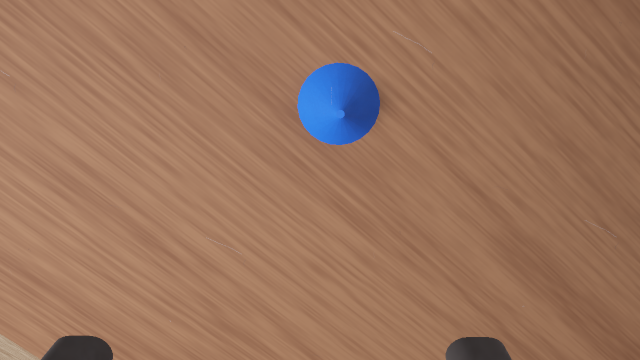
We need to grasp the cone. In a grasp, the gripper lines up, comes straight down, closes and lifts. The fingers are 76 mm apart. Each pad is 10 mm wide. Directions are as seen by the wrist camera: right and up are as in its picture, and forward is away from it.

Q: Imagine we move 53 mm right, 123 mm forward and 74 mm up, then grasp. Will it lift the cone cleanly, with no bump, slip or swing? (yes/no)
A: no
